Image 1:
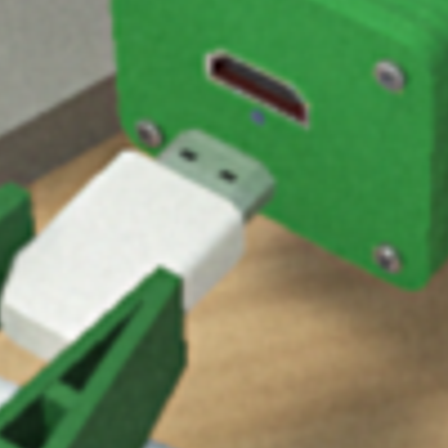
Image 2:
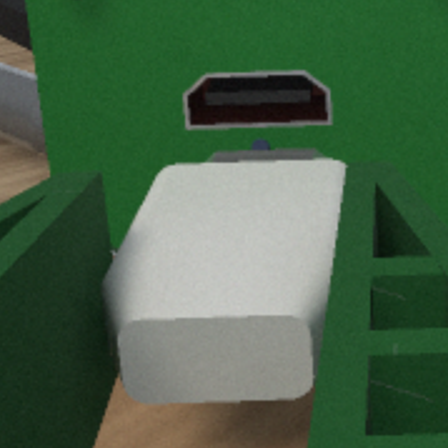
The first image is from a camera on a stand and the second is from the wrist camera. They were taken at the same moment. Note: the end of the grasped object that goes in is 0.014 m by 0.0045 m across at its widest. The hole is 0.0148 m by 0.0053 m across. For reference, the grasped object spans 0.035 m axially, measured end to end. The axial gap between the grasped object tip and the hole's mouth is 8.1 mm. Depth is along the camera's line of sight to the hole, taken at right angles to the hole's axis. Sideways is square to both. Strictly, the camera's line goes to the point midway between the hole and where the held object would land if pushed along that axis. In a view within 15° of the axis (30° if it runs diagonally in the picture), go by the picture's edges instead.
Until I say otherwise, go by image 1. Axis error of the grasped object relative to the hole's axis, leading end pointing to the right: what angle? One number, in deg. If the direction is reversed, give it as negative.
0
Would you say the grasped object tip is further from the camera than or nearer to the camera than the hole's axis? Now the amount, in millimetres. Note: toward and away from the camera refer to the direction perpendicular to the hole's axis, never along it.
3 mm further
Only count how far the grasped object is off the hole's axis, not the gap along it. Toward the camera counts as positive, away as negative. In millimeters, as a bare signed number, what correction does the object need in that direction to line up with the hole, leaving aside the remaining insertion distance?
3
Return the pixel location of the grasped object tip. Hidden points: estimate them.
x=229, y=157
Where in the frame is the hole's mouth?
x=257, y=85
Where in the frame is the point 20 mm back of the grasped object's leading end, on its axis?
x=128, y=259
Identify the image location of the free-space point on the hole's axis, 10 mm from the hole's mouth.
x=209, y=134
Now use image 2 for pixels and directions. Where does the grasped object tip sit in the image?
x=267, y=169
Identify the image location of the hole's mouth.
x=257, y=99
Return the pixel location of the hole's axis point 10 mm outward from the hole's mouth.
x=245, y=131
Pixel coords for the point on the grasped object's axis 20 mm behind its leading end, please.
x=243, y=259
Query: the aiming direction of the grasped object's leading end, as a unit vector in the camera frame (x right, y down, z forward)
[-0.02, -0.32, 0.95]
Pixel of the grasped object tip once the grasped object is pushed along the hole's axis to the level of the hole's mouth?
x=274, y=141
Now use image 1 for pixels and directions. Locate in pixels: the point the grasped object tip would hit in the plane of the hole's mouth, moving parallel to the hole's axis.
x=269, y=117
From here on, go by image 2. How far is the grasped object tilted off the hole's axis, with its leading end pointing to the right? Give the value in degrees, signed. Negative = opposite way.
0
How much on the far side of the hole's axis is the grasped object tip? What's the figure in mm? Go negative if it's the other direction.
+4
